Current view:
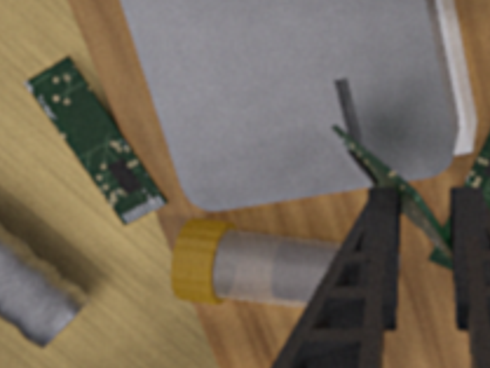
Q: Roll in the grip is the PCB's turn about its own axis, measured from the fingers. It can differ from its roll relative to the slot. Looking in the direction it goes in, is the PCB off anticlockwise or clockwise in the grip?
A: anticlockwise
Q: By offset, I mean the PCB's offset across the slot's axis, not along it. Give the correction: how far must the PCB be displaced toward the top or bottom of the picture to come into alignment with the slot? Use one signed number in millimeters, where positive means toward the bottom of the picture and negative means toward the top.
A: -8.4 mm
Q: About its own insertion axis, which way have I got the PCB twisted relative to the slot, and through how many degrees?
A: Counterclockwise, through 21 degrees.
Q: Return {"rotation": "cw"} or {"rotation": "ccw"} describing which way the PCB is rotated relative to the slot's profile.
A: {"rotation": "ccw"}
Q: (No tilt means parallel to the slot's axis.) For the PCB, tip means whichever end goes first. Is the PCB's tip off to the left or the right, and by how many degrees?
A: The left, 27°
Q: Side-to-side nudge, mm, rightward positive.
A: -2.0 mm
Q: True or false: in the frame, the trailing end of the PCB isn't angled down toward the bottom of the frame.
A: True
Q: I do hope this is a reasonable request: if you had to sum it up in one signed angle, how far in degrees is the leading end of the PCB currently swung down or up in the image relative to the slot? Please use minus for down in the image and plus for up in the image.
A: -4°
